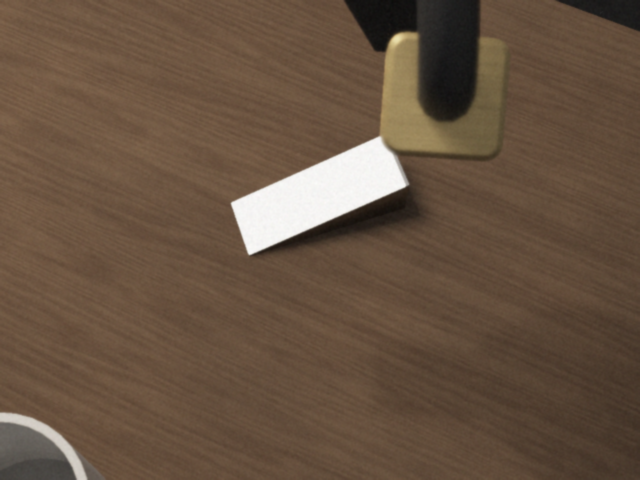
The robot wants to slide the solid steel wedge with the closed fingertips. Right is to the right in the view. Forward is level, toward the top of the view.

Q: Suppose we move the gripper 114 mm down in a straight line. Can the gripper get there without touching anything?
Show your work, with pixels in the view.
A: Path of the gripper's tip: [387, 47] to [371, 194]
Height above the table: 179 mm to 65 mm
Nothing is in the way.
Answer: Yes.
